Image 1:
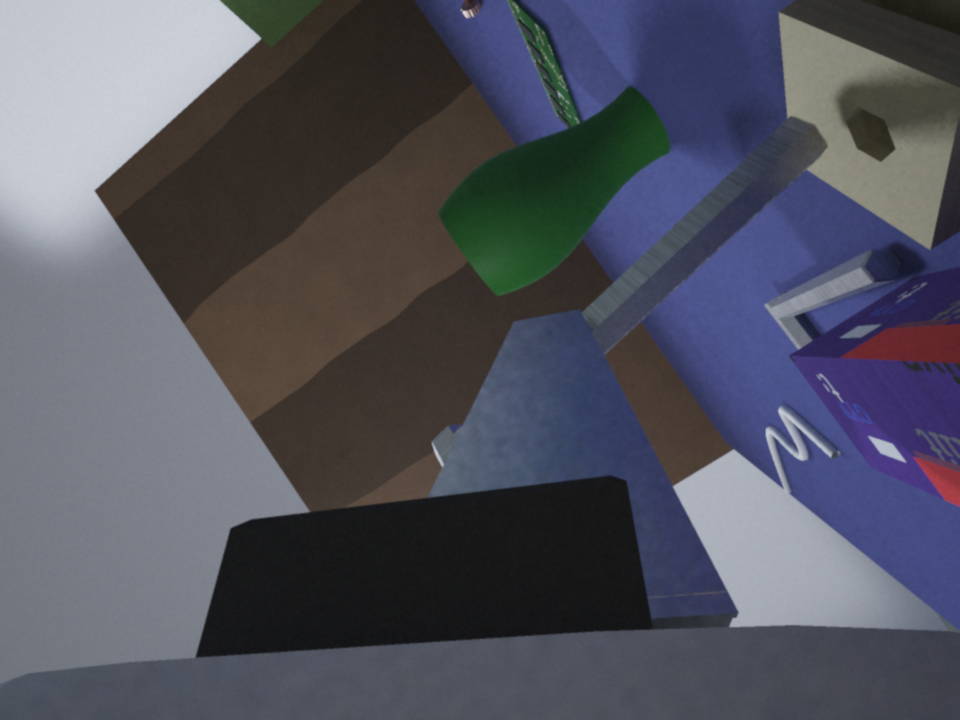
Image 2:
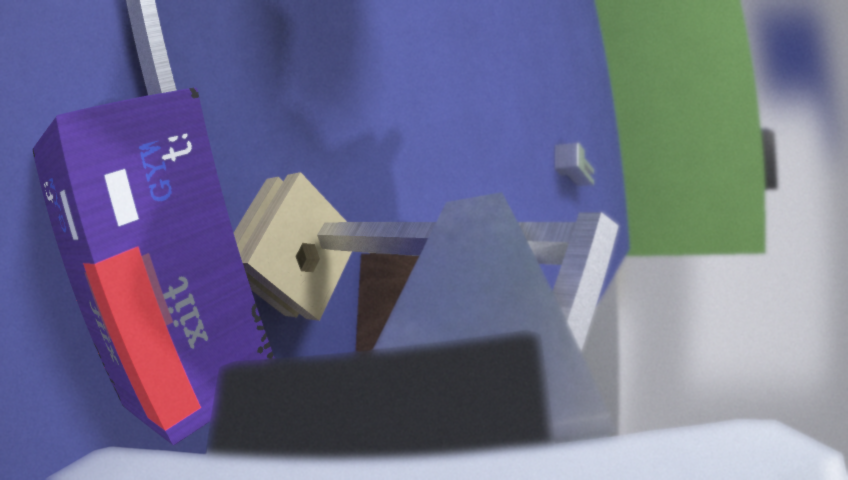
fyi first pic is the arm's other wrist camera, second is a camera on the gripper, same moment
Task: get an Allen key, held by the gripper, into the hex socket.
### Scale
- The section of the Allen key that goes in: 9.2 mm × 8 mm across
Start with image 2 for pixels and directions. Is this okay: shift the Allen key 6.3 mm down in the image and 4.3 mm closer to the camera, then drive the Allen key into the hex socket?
Not yet. Tilt the Allen key's tail end 2.7° up in the image and 8.3° farther from the camera, pivoting on its leading end. Then make that move, and push it straight in.
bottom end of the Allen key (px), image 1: [807, 135]
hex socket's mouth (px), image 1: [869, 135]
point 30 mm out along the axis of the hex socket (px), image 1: [703, 249]
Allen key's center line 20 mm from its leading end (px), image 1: [714, 221]
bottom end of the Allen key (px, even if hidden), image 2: [328, 236]
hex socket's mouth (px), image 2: [307, 257]
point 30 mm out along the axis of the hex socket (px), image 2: [383, 257]
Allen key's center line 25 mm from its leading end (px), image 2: [383, 238]
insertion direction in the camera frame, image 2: [-0.81, 0.03, 0.58]
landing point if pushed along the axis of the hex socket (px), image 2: [317, 236]
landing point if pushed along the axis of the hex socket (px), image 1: [833, 116]
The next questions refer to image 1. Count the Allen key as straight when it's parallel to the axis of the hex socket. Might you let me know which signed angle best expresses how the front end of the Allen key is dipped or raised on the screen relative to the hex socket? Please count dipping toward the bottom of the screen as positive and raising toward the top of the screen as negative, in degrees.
-8.7°
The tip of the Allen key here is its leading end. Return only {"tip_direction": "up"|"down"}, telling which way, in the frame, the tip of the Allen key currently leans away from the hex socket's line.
{"tip_direction": "up"}
